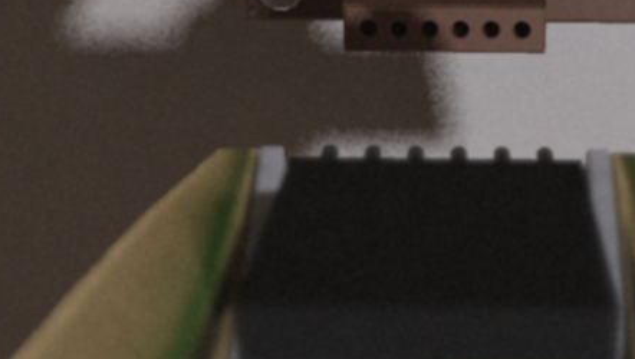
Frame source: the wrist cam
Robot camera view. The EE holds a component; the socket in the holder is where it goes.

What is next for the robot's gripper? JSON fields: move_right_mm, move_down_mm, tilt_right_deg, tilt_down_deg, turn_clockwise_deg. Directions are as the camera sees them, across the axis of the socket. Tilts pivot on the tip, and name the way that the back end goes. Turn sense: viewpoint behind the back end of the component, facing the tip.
{"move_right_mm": 0.0, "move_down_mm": 0.1, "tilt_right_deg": 0, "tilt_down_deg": 0, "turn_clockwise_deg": 0}

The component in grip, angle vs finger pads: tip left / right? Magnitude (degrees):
0°
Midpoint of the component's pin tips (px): (437, 153)
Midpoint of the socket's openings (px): (444, 29)
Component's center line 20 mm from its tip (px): (431, 255)
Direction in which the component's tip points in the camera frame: [0.01, -0.36, 0.93]

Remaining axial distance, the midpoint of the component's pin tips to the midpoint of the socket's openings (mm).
Unclear from nearly end-on: probably 39 to 54 mm. A look from the side would help.
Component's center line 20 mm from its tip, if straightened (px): (431, 255)
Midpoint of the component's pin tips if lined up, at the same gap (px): (437, 155)
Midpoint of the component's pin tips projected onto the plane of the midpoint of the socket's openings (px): (444, 28)
